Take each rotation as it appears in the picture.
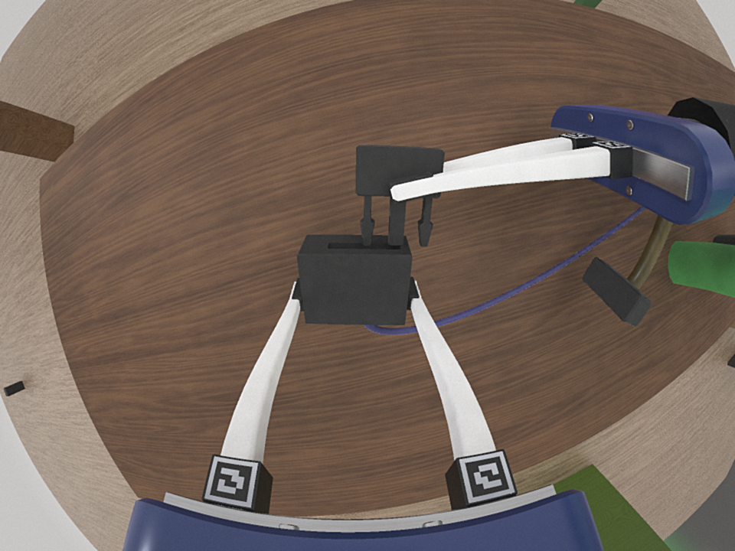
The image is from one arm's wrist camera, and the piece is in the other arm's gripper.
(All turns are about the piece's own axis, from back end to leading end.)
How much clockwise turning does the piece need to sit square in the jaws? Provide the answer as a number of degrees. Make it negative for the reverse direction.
0
